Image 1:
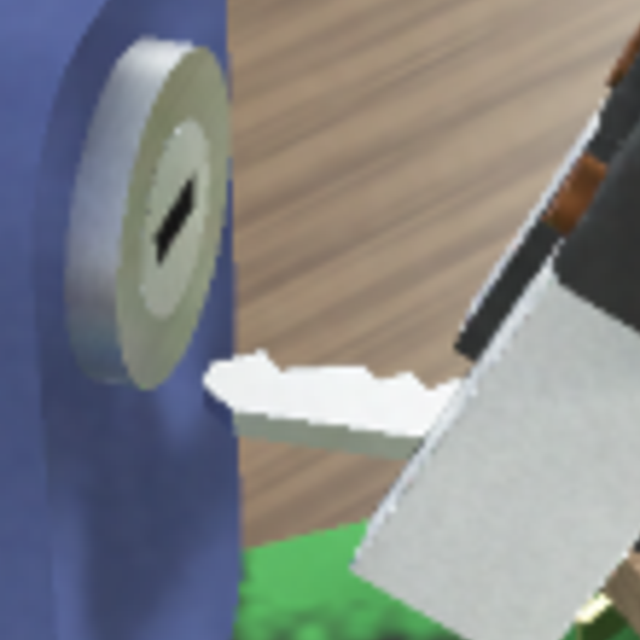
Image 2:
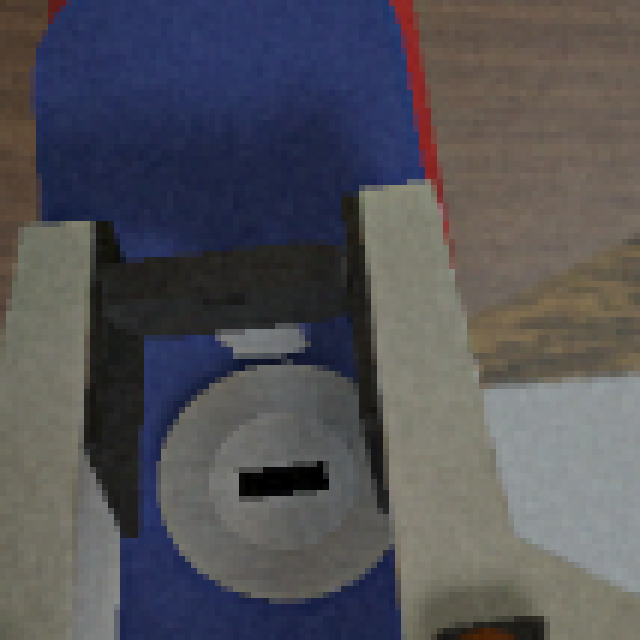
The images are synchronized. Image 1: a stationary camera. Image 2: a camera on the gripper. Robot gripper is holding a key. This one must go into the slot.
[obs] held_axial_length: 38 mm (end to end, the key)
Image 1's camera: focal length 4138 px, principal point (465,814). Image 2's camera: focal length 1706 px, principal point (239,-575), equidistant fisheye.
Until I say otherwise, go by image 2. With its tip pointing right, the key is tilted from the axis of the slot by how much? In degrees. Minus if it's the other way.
1

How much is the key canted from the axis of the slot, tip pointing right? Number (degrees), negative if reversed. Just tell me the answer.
1

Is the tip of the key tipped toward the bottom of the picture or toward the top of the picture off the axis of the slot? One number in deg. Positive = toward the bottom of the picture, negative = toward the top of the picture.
-2

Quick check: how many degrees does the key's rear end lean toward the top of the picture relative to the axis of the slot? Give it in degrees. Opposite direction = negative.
-2

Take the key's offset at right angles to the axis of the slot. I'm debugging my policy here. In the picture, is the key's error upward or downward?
Upward

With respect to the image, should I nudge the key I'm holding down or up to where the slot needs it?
down
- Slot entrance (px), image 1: (175,219)
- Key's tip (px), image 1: (208,385)
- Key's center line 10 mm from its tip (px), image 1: (347,406)
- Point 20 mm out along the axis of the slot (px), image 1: (461,270)
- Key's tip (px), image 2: (271,344)
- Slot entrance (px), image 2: (283,480)
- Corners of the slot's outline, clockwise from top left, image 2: (237,470), (325,460), (329,490), (240,500)
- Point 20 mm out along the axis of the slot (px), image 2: (261,458)
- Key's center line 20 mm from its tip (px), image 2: (245,311)
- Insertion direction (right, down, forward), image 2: [0.11, 0.65, 0.75]
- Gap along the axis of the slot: 2.2 mm
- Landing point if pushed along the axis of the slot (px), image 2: (273,348)
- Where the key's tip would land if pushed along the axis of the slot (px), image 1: (179,380)

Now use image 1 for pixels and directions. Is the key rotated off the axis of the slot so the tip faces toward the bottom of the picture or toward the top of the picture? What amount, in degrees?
2° down
